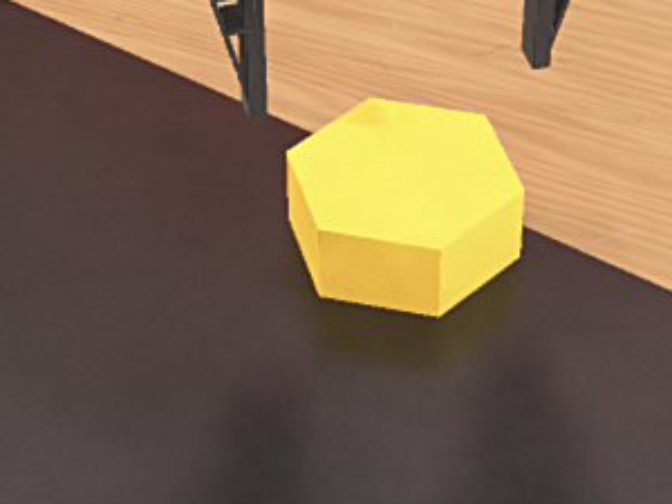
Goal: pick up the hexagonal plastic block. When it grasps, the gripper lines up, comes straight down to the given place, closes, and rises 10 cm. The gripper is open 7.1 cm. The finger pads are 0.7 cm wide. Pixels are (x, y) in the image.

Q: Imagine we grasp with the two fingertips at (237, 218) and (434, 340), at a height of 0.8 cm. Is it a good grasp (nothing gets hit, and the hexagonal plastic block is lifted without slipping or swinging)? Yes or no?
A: No
